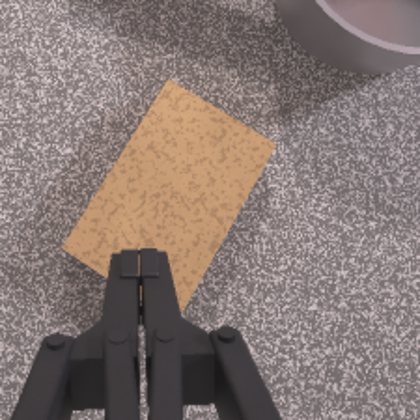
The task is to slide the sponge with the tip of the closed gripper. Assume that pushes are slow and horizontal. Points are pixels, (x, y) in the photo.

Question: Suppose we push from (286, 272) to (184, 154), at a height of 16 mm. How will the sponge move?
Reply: It slides, and turns counterclockwise by about 35° (seen from above).
